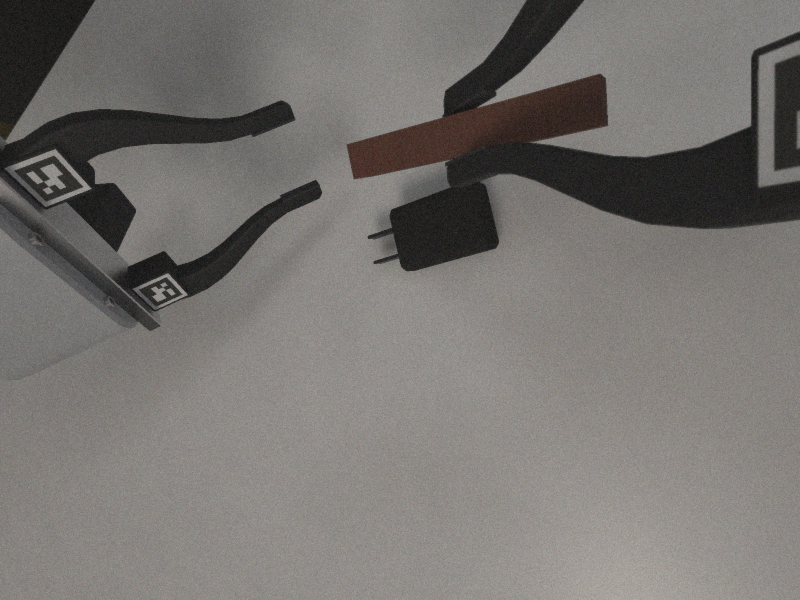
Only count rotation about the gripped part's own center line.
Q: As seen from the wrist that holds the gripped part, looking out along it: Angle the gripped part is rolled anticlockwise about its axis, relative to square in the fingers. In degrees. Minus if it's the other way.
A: 14

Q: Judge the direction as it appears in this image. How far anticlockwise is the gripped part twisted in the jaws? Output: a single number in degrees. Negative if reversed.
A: 14

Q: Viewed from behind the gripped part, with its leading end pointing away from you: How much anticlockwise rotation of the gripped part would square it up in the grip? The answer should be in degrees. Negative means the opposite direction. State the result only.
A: -14
